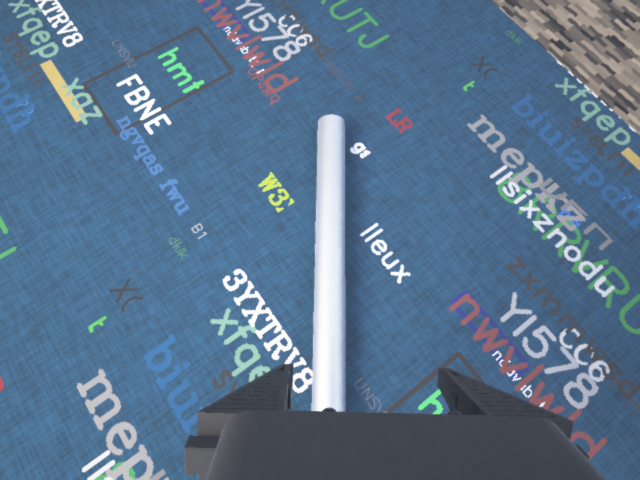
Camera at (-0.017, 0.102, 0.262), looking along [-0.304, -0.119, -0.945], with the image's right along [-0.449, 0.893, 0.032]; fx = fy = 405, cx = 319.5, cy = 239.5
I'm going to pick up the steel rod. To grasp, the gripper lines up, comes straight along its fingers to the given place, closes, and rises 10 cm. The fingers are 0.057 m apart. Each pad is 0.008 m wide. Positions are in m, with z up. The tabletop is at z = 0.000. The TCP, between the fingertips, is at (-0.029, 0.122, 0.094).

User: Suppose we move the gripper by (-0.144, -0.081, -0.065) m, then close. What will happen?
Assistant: The fingers miss it, and close on air.

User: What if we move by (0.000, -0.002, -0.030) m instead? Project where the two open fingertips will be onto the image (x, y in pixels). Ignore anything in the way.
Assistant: (292, 371) and (414, 375)

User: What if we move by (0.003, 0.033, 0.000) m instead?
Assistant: (365, 420) and (513, 424)
